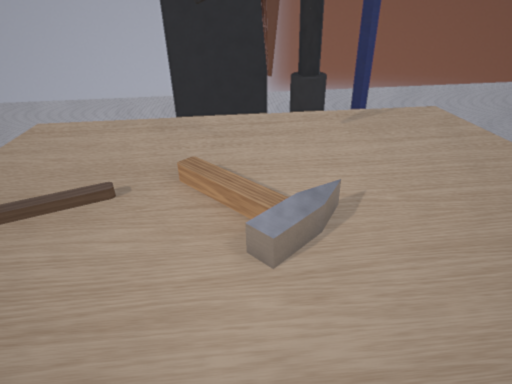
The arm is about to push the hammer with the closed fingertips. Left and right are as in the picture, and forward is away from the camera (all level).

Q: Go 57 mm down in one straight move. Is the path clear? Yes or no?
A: Yes
